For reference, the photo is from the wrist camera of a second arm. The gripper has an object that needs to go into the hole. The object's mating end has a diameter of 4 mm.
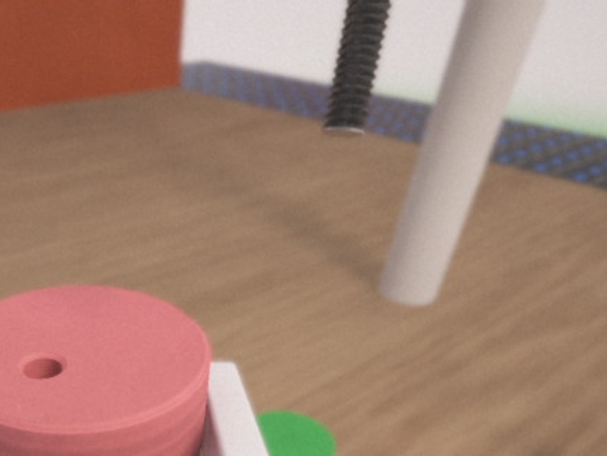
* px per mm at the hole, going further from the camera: 4.5
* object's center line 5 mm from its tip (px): [354, 73]
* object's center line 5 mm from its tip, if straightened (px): [355, 73]
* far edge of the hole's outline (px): [45, 354]

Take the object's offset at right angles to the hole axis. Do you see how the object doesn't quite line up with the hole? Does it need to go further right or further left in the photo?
It needs to go further left.

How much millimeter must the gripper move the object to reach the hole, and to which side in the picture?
31 mm to the left
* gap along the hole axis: 29 mm
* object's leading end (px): [342, 134]
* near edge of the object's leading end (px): [348, 131]
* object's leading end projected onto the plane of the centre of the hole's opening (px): [288, 385]
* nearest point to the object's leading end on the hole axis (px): [18, 122]

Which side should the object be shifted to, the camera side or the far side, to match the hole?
The far side, 2 mm.

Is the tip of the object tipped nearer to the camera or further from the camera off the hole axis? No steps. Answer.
nearer

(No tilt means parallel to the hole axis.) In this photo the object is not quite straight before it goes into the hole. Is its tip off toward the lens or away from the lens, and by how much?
Toward the lens, 20°
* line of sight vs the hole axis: 57°
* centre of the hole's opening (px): [42, 364]

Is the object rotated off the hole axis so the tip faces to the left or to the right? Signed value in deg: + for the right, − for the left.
-4
